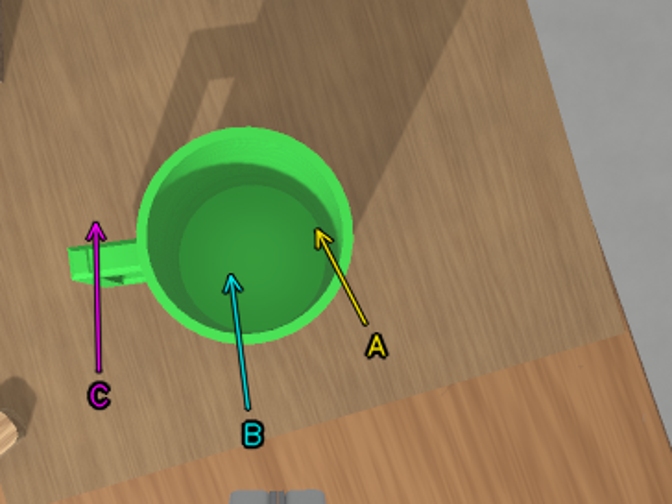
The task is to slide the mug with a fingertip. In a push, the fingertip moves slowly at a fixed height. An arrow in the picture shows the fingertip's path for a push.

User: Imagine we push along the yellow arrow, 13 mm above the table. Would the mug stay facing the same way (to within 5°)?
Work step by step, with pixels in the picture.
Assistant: The push goes from [365, 323] to [317, 231].
In the picture, it goes mostly up.
The center of mass is at [234, 252]. Projected to the push's height, it's at [237, 258].
The push's line passes right of the center of mass.
Pushing up, right of the center of mass, turns it counterclockwise.
Answer: No.
